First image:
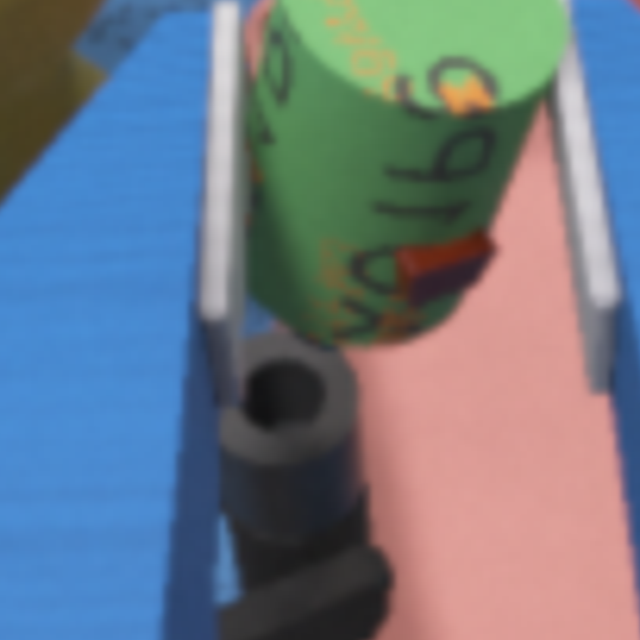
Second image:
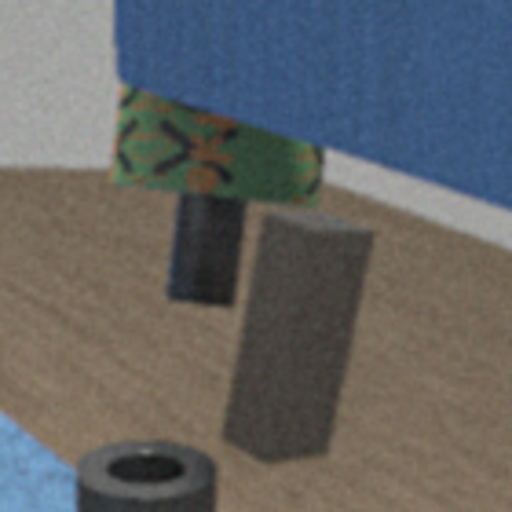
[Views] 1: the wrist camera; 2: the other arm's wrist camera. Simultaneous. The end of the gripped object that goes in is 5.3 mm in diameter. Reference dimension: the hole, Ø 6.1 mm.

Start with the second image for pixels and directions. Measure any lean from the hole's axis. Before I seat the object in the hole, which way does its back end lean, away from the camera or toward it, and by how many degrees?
Away from the camera, by 13 degrees.

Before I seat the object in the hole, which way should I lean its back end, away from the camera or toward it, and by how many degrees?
Toward the camera, by 13 degrees.

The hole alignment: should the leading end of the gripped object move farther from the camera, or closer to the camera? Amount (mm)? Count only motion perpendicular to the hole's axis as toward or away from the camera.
Closer, 2.2 mm

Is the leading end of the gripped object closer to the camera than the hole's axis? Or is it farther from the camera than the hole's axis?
Farther

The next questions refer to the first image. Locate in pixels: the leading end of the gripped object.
(323, 316)

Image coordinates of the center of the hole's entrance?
(281, 394)

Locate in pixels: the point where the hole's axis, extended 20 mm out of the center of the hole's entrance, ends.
(256, 210)

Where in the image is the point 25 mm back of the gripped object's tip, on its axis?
(407, 50)

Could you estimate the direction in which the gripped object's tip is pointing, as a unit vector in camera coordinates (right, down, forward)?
[-0.15, 0.75, 0.64]

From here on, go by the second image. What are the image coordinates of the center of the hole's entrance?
(146, 467)

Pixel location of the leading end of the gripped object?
(200, 303)

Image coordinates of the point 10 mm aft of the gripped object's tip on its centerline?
(216, 170)

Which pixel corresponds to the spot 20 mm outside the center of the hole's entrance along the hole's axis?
(146, 210)

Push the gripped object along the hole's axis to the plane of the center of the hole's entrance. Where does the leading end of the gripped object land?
(197, 456)

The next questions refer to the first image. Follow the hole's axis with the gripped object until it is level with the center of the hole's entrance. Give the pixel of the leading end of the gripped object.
(335, 426)
